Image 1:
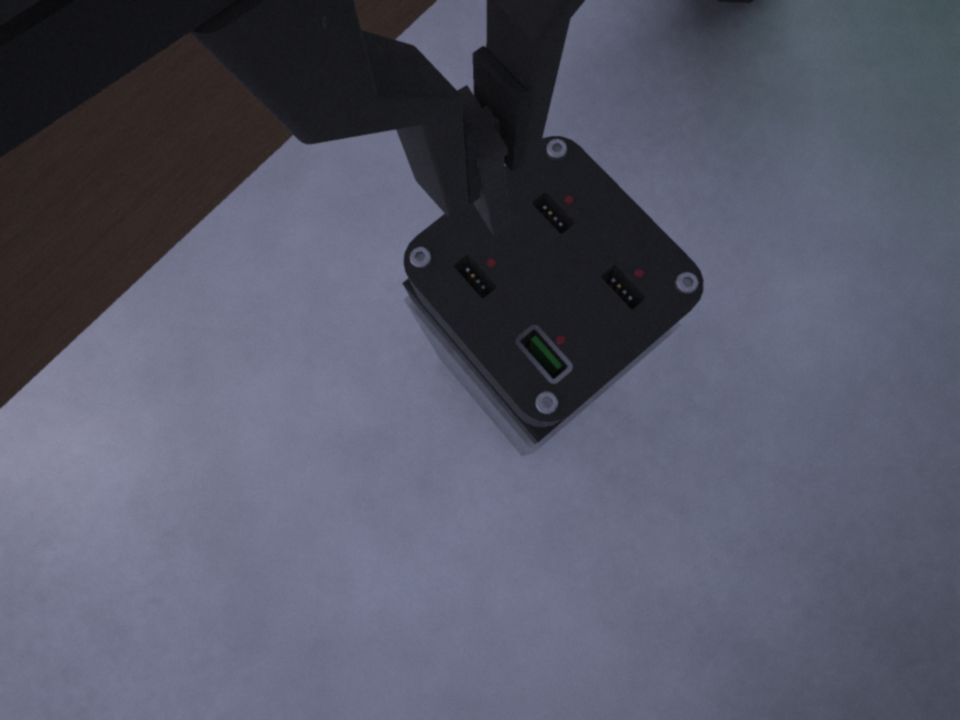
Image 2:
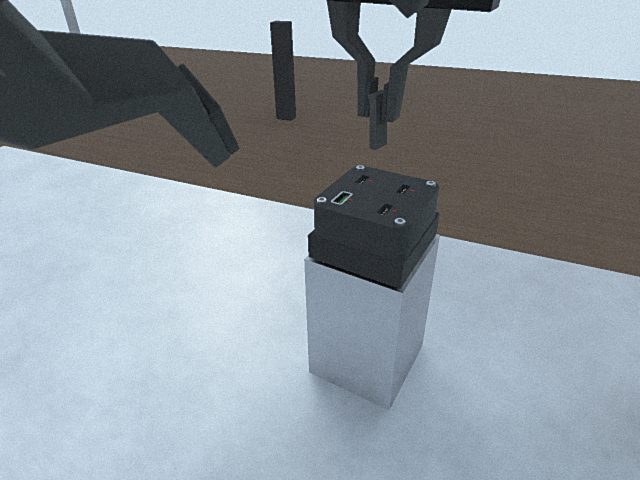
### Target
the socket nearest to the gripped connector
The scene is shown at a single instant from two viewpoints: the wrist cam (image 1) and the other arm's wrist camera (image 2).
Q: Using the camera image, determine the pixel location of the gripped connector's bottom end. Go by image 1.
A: (489, 209)
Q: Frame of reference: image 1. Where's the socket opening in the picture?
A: (475, 276)
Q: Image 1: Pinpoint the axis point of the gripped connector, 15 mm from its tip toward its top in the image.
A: (482, 172)
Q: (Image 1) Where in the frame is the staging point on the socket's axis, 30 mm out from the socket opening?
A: (467, 222)
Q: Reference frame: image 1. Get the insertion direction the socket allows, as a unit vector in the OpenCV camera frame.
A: [0.03, 0.19, 0.98]
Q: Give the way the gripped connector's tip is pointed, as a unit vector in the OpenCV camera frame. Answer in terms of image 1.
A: [0.10, 0.17, 0.98]
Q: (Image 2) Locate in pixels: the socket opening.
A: (362, 179)
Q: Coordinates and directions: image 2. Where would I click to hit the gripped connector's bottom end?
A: (378, 146)
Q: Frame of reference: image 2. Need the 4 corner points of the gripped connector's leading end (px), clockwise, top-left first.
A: (369, 149), (380, 143), (387, 144), (375, 150)
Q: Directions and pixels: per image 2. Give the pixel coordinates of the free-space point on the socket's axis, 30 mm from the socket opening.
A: (364, 130)
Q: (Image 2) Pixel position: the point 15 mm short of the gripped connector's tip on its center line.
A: (378, 120)
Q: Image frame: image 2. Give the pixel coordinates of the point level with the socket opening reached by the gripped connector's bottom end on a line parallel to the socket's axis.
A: (376, 180)
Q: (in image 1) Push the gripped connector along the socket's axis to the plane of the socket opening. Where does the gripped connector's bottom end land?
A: (491, 248)
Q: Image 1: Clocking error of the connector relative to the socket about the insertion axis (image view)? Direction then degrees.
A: CW 10.7 deg
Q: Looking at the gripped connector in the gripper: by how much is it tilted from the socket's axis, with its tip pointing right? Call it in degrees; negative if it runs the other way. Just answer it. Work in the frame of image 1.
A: 3.9
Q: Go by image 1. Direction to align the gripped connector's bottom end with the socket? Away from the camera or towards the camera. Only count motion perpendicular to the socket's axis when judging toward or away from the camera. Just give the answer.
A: Towards
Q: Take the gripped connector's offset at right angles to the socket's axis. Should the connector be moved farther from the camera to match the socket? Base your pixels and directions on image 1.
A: No
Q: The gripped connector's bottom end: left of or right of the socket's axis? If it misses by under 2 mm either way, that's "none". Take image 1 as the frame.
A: Right
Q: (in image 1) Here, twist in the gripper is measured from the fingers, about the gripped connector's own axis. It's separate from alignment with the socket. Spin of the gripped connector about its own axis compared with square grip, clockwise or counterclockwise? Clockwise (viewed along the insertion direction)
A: Clockwise
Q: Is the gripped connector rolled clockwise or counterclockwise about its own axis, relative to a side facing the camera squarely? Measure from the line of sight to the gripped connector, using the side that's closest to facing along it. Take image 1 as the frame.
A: Counterclockwise
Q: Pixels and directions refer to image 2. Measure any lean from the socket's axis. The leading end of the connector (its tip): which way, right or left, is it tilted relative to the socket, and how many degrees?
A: Right, 2.8°
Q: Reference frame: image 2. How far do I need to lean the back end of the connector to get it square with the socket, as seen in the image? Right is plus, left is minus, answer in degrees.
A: 2.8°
